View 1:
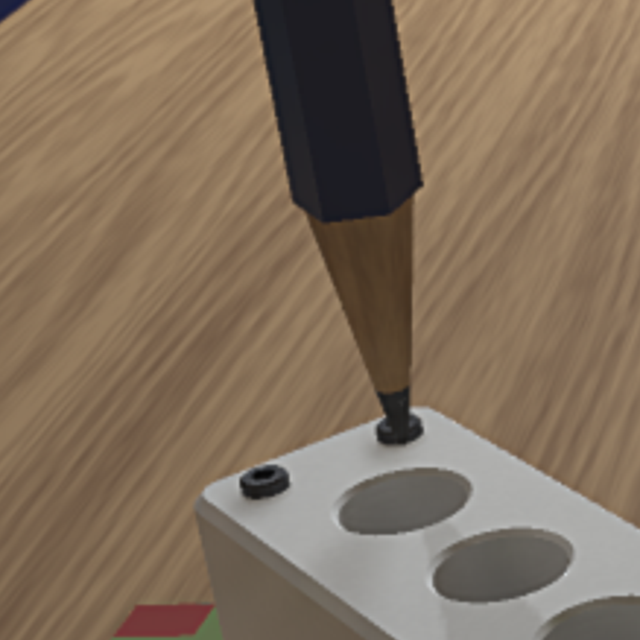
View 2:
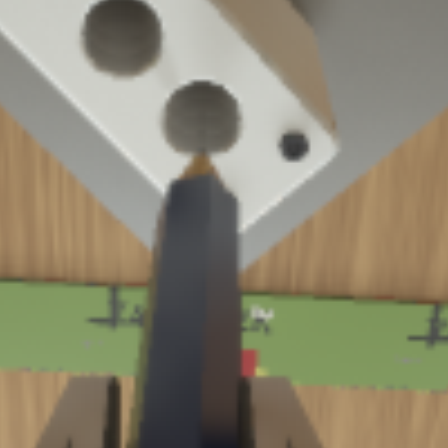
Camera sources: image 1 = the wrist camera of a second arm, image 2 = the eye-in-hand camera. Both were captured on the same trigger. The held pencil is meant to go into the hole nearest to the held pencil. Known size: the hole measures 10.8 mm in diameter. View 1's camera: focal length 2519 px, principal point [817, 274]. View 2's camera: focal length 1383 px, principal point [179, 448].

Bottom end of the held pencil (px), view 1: [402, 442]
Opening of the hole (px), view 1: [401, 500]
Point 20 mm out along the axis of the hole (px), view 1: [360, 278]
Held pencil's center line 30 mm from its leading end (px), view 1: [343, 114]
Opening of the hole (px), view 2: [201, 119]
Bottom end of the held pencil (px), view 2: [202, 152]
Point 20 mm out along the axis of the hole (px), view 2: [204, 181]
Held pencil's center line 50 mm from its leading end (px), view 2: [192, 301]
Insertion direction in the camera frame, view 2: [0.00, -0.58, 0.82]
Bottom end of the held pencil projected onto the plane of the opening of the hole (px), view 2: [201, 141]
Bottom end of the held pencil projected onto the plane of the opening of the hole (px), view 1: [410, 483]
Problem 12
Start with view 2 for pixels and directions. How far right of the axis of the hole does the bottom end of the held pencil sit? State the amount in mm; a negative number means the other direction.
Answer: -0.1
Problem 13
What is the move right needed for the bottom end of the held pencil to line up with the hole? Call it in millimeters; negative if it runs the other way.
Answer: 0.1
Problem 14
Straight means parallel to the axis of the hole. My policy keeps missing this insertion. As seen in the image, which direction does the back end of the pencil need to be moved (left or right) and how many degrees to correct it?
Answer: Right, 2 degrees
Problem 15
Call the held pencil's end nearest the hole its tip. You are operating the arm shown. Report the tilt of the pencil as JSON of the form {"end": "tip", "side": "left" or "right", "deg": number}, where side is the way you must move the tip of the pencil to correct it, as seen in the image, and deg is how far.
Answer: {"end": "tip", "side": "left", "deg": 2}
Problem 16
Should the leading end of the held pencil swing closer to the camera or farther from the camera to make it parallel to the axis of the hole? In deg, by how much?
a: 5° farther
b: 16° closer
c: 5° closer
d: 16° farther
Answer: c
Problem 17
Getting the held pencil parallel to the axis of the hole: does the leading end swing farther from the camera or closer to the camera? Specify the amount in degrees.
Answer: Closer, 5°
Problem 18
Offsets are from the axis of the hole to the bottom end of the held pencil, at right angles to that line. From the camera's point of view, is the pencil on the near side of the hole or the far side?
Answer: The far side.
